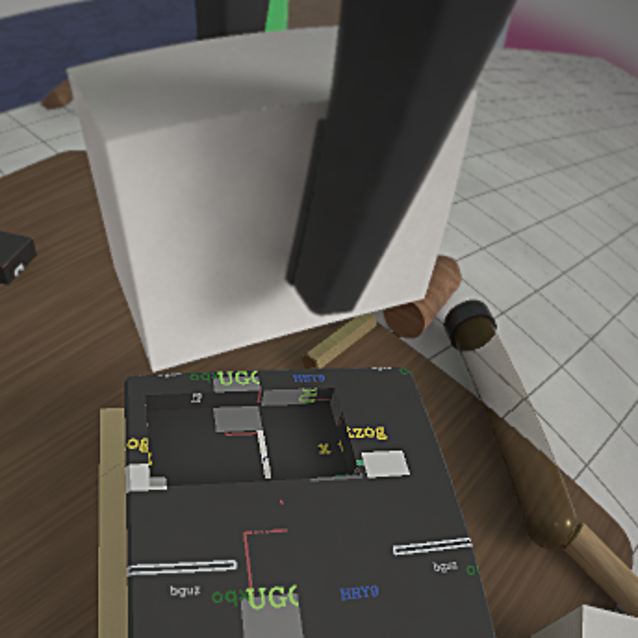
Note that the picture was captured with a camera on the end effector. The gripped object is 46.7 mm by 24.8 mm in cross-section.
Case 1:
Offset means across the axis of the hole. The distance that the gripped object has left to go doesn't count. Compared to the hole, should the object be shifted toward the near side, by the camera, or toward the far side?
Toward the far side, 2 mm.
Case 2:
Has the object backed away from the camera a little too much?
No
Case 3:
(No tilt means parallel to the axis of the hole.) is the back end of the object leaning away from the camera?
no
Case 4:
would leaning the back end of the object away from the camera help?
yes
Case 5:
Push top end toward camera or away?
away
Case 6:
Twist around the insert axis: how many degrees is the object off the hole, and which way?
12.6°, counterclockwise
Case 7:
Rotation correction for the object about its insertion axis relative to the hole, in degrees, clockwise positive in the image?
+12.6
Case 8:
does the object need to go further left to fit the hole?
no
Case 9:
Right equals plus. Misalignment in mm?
-2 mm
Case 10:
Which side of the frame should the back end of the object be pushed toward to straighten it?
Right
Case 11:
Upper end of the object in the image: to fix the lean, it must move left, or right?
right
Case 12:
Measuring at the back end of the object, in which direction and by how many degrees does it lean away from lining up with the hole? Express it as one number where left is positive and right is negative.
+4.4°
